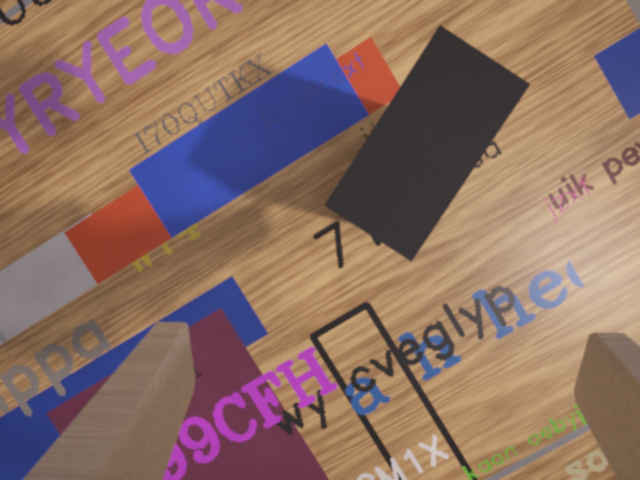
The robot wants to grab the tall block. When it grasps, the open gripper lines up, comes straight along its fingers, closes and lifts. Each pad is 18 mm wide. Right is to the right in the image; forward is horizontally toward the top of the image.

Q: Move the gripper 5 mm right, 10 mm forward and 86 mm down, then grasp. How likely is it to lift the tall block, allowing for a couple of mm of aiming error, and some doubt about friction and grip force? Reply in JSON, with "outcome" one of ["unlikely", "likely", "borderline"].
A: {"outcome": "unlikely"}

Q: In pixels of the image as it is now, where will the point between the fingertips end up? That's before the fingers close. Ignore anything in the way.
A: [377, 259]

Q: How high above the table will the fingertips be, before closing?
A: 66 mm

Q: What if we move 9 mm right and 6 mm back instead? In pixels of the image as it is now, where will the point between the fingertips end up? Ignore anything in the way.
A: [425, 384]

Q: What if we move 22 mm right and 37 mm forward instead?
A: [494, 177]
